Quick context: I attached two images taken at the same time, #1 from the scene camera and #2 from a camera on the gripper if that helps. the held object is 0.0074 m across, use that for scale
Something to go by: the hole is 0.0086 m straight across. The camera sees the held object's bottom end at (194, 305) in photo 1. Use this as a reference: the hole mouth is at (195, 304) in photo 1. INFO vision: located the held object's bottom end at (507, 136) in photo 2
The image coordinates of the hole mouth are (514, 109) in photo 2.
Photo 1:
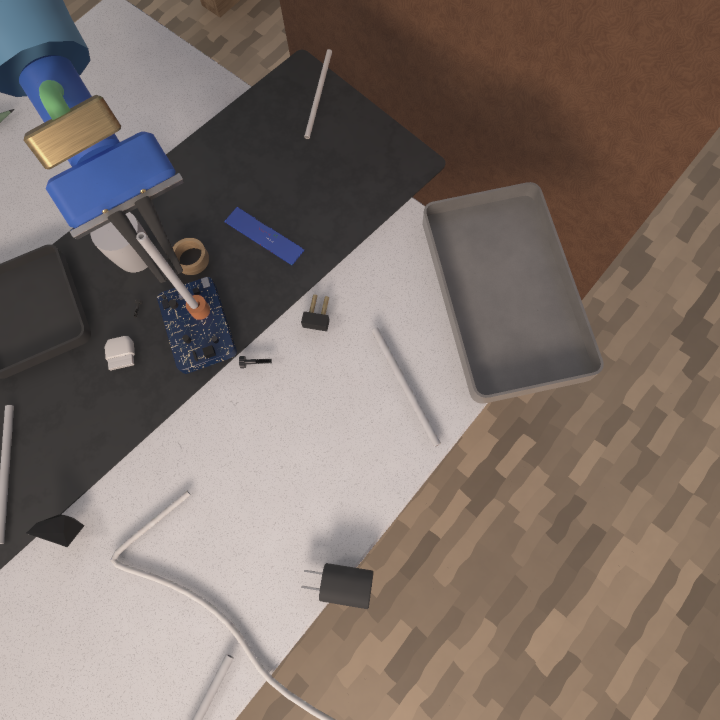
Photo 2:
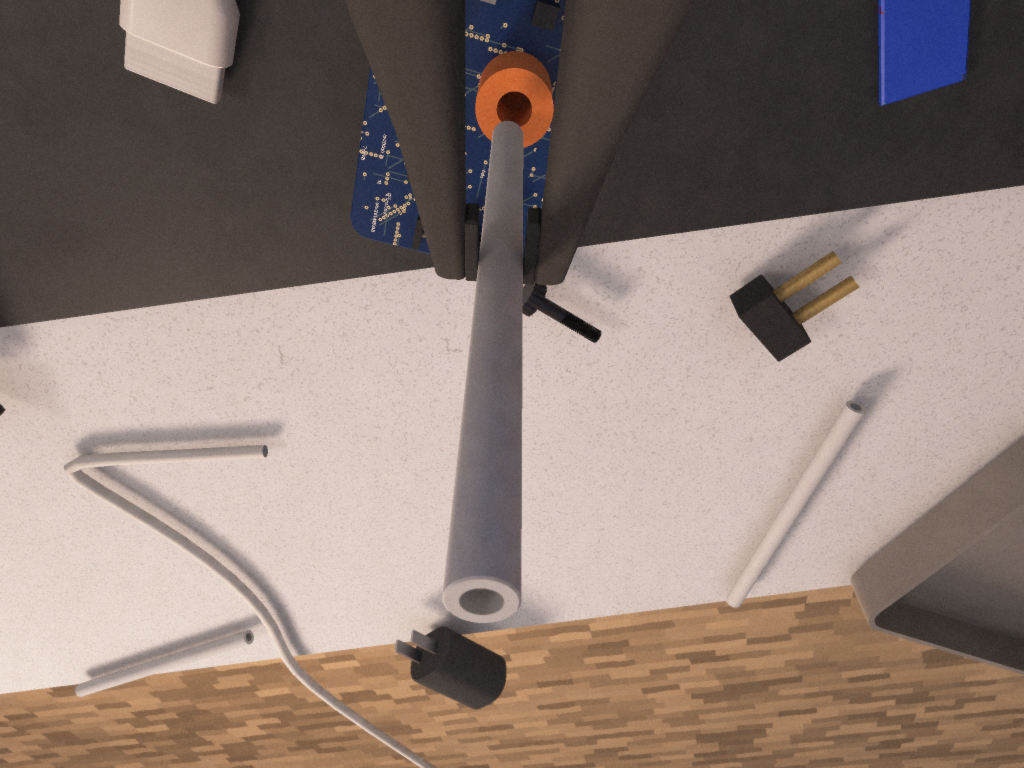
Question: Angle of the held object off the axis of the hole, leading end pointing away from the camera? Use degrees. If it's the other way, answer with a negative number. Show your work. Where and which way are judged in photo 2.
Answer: If it were straight, the held object would be seen about 19° from end-on
It's seen about 19° from end-on
Its rear end leans 19 - 19 = 0°
Answer: 0

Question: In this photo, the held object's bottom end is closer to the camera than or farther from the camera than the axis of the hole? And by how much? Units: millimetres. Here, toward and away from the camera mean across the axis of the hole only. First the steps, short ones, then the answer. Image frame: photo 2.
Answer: Photo 2: leading end at (507, 136), hole at (514, 109)
Photo 1: leading end at (194, 305), hole at (195, 304)
Let g be the gap along the axis, d the offset away from photo 2's camera, and s the offset to the right in photo 2
s ≈ -1.3 mm
In photo 2 it looks 6.0 mm out along the axis: 0.29 g + 0.96 d + 0.01 s = 6.0
In photo 1 it looks -0.1 mm out along the axis: 0.49 g - 0.87 d - 0.08 s = -0.1
Solving: g = 7.0 mm, d = 4.2 mm
Answer: 4.2 mm farther
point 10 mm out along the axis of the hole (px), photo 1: (192, 299)
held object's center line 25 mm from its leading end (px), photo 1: (185, 294)
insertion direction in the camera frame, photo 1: [0.04, 0.31, 0.95]
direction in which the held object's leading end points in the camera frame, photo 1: [0.04, 0.31, 0.95]
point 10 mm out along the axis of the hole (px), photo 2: (513, 123)
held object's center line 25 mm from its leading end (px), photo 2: (505, 177)
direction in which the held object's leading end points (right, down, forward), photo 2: [0.01, -0.62, 0.78]
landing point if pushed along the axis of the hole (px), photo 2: (508, 127)
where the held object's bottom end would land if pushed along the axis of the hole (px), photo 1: (196, 308)

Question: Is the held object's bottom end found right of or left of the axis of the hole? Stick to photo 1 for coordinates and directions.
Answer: right

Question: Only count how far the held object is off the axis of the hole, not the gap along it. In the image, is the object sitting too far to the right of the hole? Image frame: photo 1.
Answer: Yes
